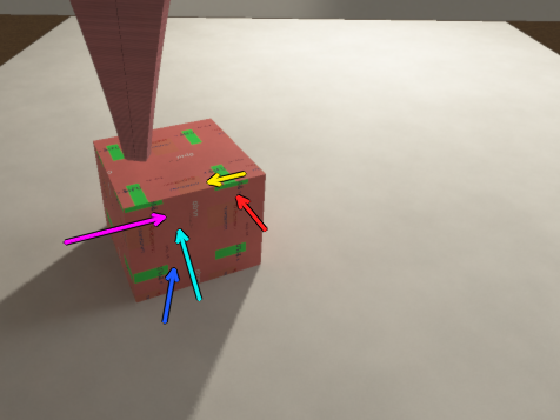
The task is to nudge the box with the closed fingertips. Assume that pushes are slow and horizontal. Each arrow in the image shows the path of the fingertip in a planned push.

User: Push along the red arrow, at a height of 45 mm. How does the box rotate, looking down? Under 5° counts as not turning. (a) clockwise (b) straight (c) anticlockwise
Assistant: c

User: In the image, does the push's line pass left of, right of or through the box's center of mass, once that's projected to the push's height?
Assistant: Right of it

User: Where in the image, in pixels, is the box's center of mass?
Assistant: [176, 202]

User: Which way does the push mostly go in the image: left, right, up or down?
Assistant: up

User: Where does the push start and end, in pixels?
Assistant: From [264, 229] to [238, 197]
